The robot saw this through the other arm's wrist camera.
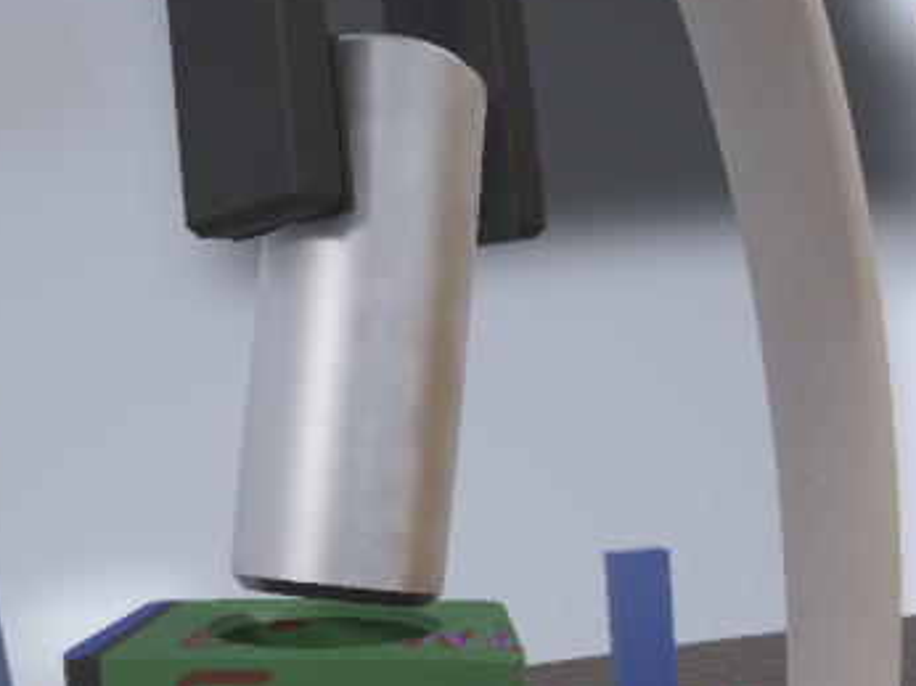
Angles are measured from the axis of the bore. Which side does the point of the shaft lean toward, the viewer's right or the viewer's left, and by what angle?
The viewer's left, 7°
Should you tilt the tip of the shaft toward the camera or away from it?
away
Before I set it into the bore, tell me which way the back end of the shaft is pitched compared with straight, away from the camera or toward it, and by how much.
Away from the camera by 6°
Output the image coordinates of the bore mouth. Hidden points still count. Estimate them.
[323, 623]
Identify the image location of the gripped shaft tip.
[334, 596]
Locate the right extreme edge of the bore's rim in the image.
[430, 622]
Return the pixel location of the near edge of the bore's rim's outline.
[323, 645]
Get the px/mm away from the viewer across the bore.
1.4
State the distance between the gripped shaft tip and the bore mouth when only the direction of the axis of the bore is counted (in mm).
4
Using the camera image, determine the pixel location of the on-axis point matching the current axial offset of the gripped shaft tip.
[323, 595]
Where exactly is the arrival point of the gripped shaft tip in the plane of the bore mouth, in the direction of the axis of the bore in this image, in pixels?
[335, 625]
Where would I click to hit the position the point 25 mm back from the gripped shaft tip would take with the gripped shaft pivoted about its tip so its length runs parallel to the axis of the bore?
[331, 406]
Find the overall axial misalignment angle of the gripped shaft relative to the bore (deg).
9
